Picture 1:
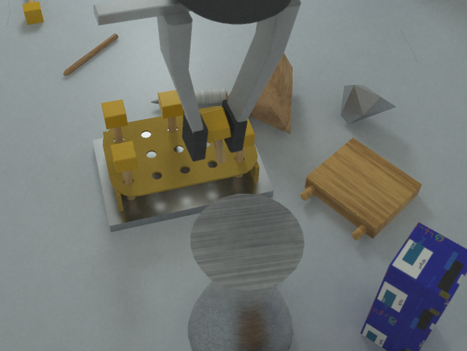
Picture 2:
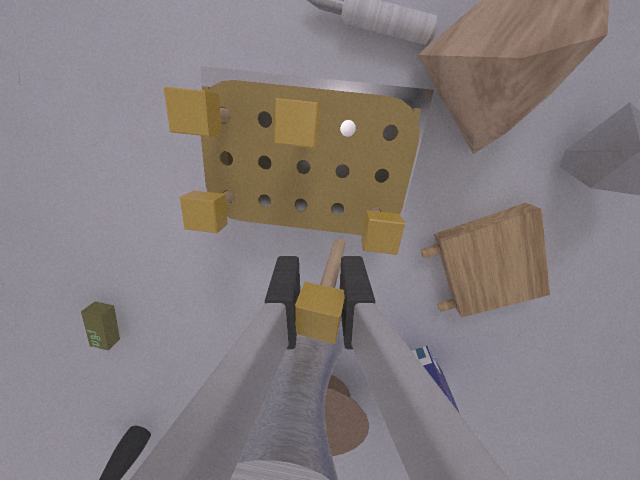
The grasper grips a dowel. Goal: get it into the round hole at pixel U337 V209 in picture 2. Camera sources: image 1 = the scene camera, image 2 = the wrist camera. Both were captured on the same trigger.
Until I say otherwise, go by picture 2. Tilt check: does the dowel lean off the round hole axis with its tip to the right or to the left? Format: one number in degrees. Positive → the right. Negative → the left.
9

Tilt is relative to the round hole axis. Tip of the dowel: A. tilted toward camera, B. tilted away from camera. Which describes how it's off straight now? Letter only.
A

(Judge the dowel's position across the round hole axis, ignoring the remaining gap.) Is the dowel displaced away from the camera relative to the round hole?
Yes

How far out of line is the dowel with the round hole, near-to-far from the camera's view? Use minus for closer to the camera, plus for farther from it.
+11.8 mm
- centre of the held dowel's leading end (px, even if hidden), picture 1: (221, 160)
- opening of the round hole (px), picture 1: (212, 164)
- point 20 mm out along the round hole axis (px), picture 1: (212, 145)
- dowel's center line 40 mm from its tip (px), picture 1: (215, 128)
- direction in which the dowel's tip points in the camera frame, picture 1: [0.06, 0.46, 0.89]
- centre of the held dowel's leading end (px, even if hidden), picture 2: (339, 242)
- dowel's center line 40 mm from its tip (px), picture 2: (322, 303)
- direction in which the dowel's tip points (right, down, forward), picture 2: [0.22, -0.54, 0.81]
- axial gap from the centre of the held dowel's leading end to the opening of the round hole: 16.4 mm
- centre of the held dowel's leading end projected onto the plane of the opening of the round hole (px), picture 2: (340, 229)
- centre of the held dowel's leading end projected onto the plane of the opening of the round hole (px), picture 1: (220, 175)

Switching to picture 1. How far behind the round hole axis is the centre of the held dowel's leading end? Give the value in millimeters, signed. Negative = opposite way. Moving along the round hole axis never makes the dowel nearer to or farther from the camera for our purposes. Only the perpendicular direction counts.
-10.4

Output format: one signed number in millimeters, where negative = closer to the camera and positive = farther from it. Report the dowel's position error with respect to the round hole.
-10.4
